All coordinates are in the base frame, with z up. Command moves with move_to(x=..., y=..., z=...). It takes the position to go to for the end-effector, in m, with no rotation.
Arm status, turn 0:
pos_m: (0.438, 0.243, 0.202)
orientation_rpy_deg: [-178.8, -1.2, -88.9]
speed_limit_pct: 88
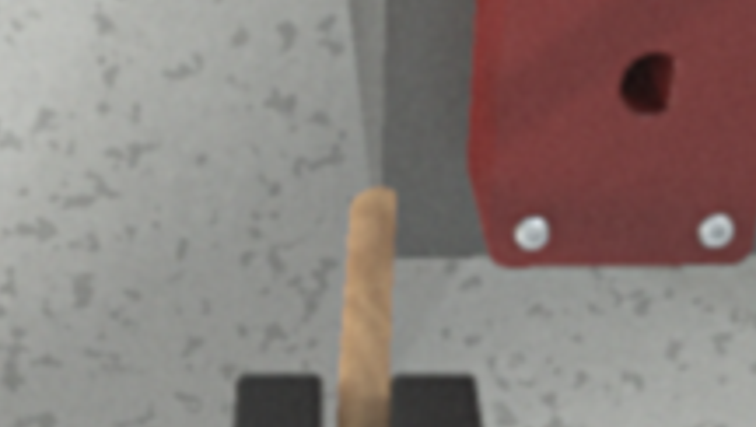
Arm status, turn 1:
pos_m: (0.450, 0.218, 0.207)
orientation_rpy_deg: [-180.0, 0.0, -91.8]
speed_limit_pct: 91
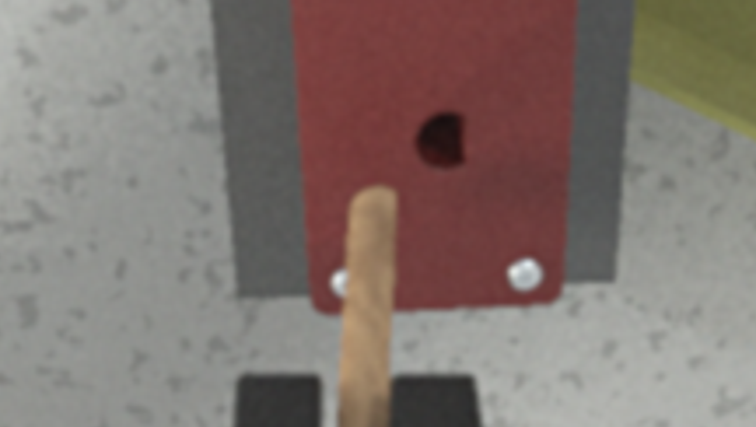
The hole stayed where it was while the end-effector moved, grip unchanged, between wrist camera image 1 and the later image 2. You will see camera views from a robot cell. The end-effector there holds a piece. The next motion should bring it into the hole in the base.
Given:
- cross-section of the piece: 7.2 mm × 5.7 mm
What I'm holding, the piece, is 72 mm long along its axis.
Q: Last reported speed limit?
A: 91%
